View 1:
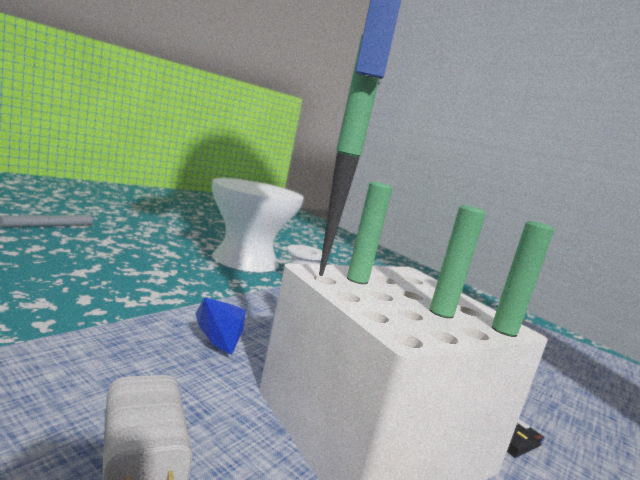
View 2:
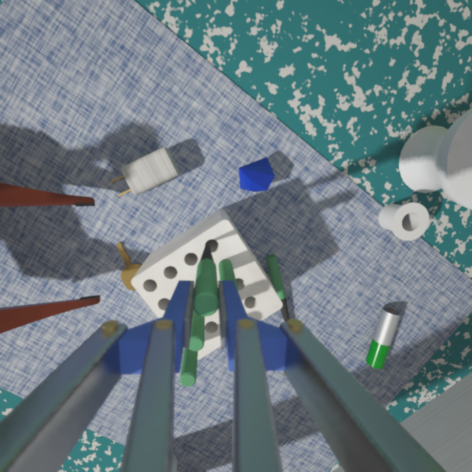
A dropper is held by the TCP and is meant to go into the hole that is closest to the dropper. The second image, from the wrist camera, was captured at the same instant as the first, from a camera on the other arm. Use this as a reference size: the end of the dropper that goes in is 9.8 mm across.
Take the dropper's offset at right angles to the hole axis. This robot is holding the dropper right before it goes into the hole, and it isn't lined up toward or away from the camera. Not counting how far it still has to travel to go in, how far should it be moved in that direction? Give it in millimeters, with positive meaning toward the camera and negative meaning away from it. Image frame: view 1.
-4 mm

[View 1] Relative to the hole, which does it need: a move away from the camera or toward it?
away

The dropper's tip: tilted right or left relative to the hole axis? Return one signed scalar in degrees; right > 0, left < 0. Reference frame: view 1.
0

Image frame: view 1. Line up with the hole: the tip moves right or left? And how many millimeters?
2 mm right

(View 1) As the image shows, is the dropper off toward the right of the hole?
No

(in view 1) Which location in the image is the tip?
(320, 275)

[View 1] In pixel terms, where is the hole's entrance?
(325, 280)

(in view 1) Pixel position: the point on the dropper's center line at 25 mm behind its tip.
(333, 221)

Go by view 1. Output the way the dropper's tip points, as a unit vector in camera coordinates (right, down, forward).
[-0.21, 0.95, 0.22]

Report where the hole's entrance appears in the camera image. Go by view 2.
(211, 245)

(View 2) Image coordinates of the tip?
(207, 243)

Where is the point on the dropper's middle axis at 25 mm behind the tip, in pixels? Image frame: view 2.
(207, 253)

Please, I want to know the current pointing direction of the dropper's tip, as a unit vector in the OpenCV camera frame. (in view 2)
[-0.09, -0.22, 0.97]

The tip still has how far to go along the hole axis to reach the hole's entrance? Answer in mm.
3 mm

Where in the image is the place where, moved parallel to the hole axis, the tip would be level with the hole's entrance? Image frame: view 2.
(207, 242)

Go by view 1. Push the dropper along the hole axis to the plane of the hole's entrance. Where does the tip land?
(319, 281)

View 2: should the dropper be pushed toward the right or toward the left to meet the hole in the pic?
toward the right
